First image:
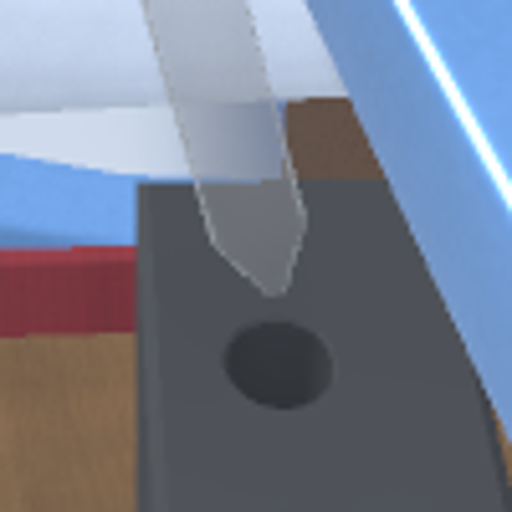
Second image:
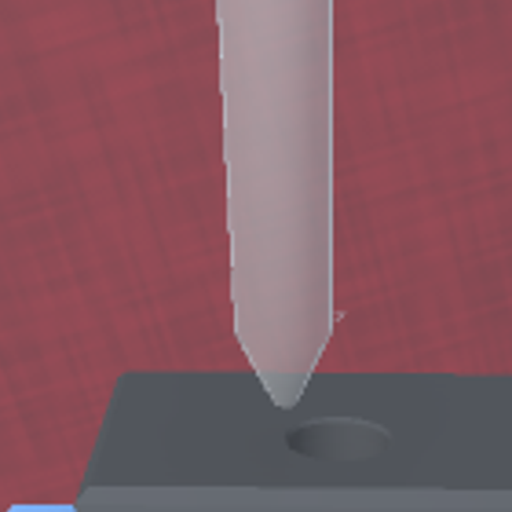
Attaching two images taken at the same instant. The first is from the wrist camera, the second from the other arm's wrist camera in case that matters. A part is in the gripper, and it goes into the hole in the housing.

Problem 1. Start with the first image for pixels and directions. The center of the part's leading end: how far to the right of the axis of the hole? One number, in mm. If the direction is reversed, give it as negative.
-1
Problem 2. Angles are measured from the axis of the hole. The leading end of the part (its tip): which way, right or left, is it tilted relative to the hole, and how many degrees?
Right, 13°
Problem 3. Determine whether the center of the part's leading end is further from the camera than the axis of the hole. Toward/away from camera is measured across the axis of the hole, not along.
Yes
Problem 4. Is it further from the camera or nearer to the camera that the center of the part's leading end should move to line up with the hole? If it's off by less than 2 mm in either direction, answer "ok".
Nearer
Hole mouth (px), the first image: (280, 361)
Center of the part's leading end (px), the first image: (274, 287)
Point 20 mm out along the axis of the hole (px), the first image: (288, 185)
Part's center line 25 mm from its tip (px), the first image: (213, 67)
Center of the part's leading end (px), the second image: (285, 400)
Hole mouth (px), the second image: (338, 438)
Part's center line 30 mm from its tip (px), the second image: (276, 62)
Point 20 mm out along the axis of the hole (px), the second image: (342, 211)
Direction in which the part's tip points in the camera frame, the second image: [0.00, 0.74, 0.68]
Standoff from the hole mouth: 4 mm
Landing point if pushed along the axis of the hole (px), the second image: (285, 438)
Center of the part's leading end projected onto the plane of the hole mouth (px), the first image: (273, 316)
